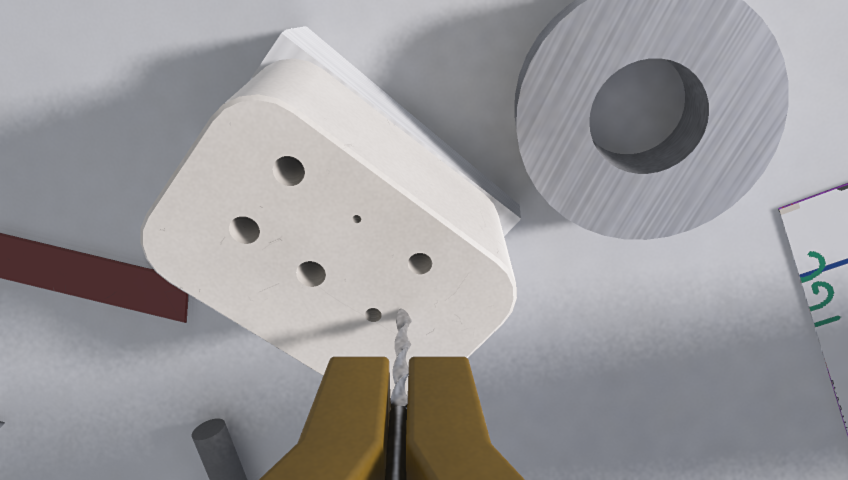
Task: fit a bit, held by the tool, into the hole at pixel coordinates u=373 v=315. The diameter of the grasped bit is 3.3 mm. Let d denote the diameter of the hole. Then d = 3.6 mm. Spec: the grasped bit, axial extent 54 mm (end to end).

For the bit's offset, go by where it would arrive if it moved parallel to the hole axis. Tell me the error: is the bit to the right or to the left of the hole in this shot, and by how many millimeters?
To the right, 6.5 millimeters

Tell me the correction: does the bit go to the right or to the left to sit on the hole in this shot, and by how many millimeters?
To the left, 6.5 millimeters

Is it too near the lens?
Yes

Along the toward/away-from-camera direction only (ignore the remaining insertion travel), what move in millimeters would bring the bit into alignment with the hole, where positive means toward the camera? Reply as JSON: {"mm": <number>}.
{"mm": -1.0}
